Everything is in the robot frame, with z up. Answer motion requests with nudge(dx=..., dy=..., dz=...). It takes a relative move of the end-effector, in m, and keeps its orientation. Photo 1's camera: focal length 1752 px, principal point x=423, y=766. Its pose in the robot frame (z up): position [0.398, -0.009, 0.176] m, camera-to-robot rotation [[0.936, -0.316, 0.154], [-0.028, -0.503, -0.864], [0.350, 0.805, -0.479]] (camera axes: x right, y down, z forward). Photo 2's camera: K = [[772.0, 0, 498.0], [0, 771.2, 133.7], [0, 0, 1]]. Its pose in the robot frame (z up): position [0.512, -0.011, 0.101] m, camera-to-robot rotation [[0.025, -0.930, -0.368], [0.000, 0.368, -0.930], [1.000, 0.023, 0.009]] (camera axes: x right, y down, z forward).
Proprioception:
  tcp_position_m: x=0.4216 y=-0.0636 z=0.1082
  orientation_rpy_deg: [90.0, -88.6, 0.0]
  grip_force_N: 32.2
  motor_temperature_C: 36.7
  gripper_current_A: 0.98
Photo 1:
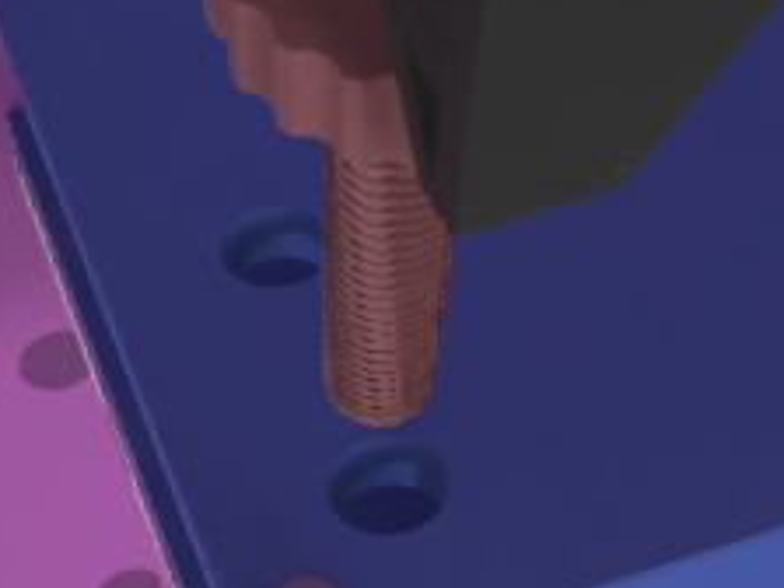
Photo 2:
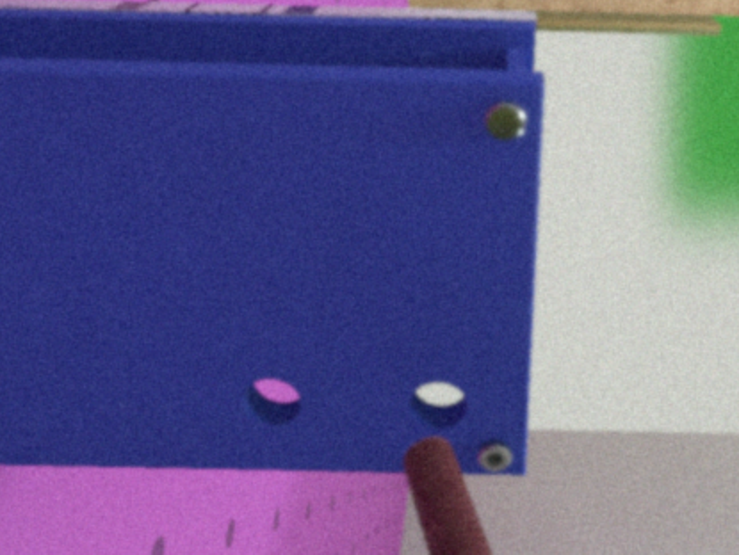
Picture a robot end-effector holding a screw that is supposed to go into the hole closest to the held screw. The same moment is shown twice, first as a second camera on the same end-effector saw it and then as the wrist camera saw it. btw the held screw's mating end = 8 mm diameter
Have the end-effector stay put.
nudge(dx=0.0000, dy=0.0000, dz=0.0000)
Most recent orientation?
[90.0, -88.6, 0.0]
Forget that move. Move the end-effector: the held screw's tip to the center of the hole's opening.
nudge(dx=-0.0001, dy=-0.0110, dz=0.0009)
